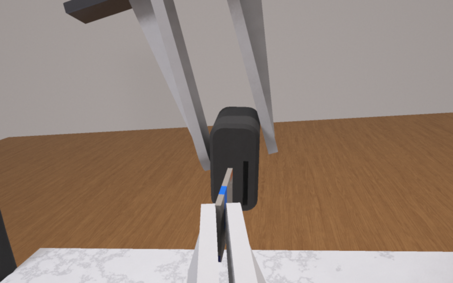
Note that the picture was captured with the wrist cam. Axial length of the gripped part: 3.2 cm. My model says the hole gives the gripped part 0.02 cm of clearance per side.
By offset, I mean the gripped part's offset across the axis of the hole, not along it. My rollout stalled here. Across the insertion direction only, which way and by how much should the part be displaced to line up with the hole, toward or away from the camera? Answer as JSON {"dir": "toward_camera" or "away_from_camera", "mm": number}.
{"dir": "away_from_camera", "mm": 1}

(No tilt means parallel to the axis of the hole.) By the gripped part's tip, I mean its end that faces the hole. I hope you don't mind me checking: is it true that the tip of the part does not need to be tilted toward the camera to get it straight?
No

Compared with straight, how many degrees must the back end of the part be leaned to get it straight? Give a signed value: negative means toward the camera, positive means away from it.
+2°

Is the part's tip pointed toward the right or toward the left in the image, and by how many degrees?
Toward the right, 2°

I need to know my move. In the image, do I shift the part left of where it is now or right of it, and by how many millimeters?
Right of it, 6 mm
